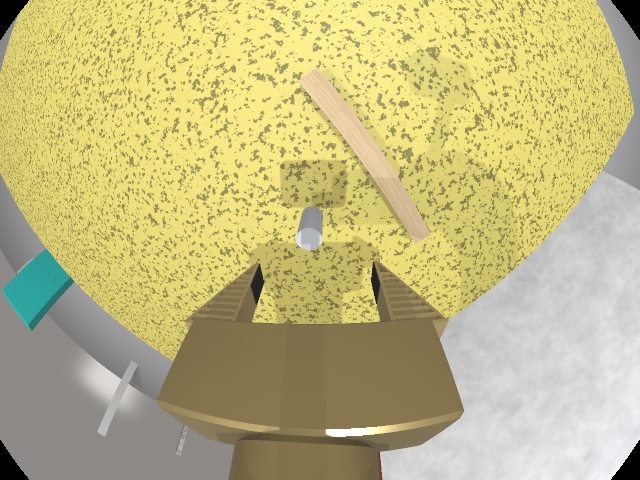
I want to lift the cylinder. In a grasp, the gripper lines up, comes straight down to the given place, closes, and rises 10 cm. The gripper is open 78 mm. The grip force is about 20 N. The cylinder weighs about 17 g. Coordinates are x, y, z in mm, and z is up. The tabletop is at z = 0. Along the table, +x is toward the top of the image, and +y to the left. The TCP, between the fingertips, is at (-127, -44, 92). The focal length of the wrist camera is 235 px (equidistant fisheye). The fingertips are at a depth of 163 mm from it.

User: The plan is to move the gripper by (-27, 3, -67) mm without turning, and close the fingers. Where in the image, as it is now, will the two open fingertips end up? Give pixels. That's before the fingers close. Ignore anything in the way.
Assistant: (277, 253) and (354, 251)

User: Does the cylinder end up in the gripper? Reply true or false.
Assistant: false
